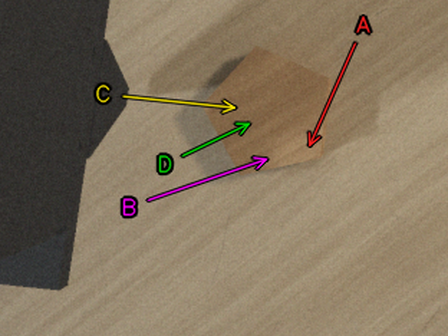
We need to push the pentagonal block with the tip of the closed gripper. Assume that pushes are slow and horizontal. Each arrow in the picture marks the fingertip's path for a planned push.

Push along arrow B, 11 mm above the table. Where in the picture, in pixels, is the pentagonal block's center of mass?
(272, 111)

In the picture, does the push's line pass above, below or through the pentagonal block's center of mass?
Below it

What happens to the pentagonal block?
It slides, and turns counterclockwise by about 20° (seen from above).
